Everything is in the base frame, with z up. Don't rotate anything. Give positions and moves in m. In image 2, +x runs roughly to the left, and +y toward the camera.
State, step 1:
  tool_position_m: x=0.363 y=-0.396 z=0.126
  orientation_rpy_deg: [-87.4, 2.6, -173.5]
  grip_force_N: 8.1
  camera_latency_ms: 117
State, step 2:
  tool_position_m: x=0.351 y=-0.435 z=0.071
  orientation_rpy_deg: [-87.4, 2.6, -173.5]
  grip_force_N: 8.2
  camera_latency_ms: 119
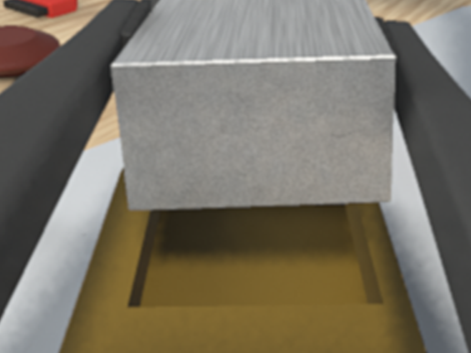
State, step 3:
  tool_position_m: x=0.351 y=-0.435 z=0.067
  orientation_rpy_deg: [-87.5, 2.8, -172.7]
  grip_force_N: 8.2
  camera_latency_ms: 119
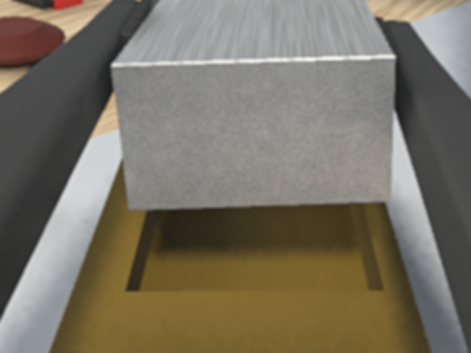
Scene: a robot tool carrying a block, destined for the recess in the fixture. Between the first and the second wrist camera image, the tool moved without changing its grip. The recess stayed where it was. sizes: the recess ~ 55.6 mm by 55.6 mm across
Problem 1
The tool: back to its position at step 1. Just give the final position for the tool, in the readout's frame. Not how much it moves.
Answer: x=0.363 y=-0.396 z=0.126
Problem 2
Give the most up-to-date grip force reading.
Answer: 8.2 N
